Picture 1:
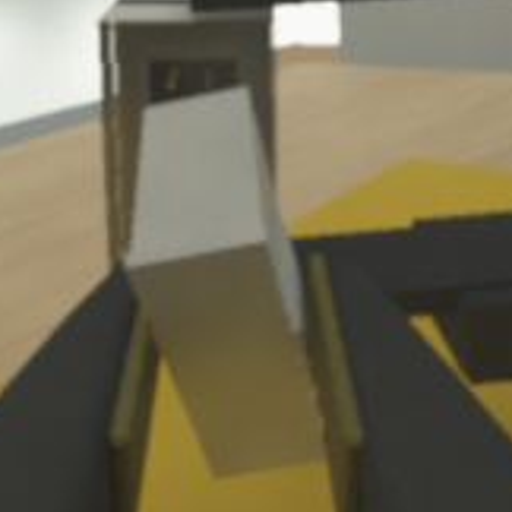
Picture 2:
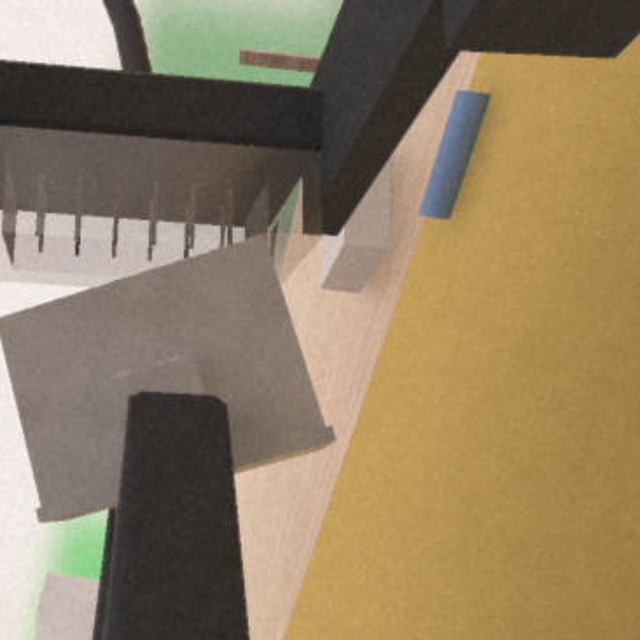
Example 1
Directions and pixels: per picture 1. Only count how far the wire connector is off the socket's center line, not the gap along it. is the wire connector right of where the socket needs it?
yes
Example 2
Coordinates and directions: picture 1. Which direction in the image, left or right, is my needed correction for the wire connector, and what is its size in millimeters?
Left, 6.0 mm
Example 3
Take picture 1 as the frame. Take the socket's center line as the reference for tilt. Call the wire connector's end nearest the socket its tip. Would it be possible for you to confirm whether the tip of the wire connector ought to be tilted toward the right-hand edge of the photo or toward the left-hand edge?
It ought to be tilted toward the right-hand edge.
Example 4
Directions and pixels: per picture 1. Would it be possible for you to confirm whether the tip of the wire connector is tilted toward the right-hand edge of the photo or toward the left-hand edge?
It is tilted toward the left-hand edge.
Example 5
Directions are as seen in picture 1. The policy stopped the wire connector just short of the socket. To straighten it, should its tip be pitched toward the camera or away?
Its tip should be pitched away from the camera.
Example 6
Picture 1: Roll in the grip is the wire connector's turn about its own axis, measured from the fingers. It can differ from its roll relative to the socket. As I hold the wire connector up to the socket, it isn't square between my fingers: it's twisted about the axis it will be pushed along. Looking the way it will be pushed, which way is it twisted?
Counterclockwise
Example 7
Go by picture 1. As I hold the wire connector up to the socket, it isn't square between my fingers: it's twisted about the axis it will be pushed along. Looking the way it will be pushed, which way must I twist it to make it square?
Clockwise
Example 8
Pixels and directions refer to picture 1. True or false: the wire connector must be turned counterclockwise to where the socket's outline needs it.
False
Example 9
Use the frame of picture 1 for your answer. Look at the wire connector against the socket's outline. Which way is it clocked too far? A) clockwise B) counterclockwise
B
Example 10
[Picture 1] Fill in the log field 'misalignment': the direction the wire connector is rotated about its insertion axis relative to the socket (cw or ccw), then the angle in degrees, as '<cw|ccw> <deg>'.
ccw 13
